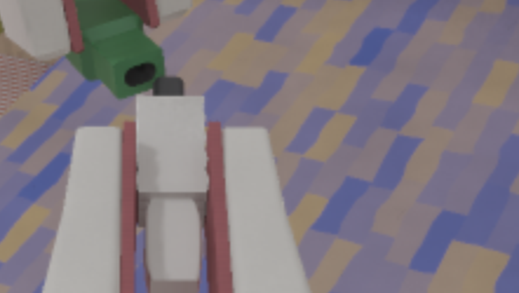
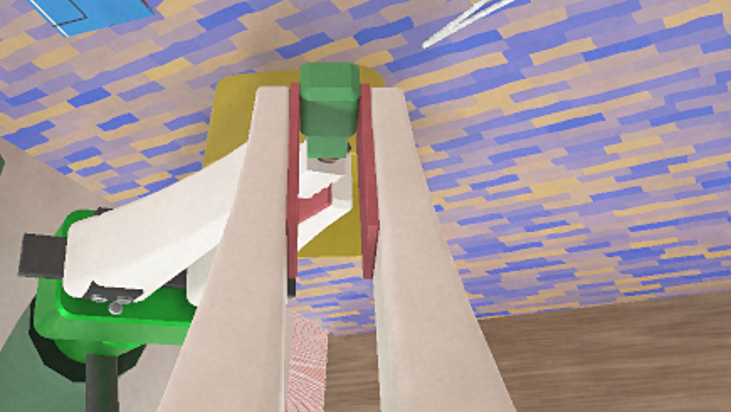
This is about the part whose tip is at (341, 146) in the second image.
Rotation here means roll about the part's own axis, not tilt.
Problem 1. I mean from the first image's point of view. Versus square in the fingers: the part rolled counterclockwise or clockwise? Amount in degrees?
0°
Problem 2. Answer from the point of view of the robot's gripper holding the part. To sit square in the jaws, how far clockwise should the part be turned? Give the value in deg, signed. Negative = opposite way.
0
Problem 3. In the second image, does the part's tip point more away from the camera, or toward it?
Toward
